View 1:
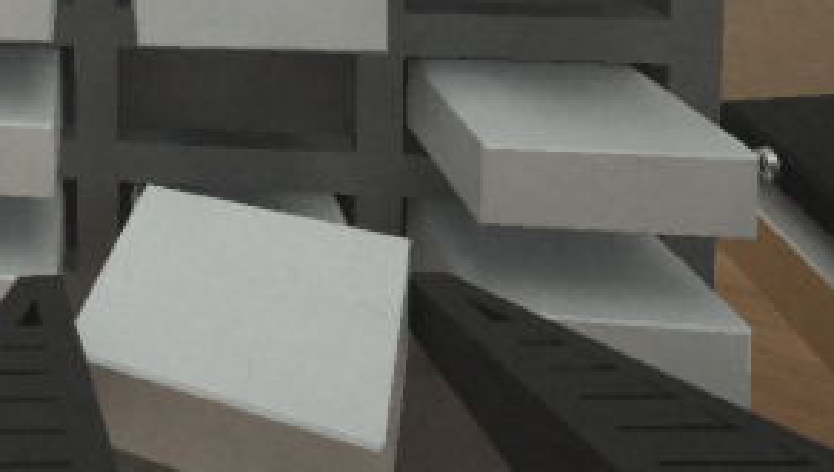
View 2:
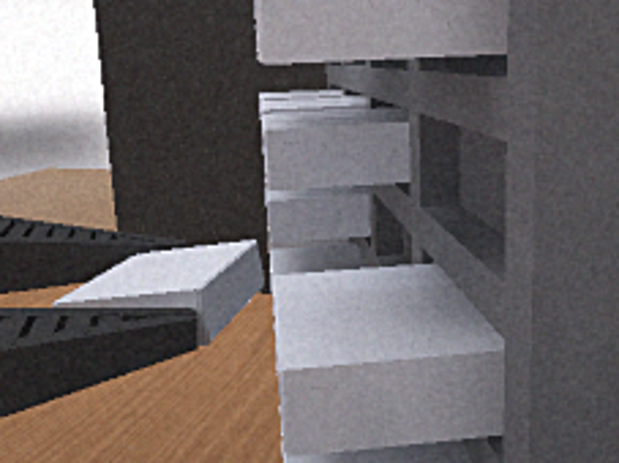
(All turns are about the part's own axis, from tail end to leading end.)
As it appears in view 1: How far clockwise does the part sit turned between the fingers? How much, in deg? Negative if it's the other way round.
-5

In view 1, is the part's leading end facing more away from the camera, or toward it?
Away
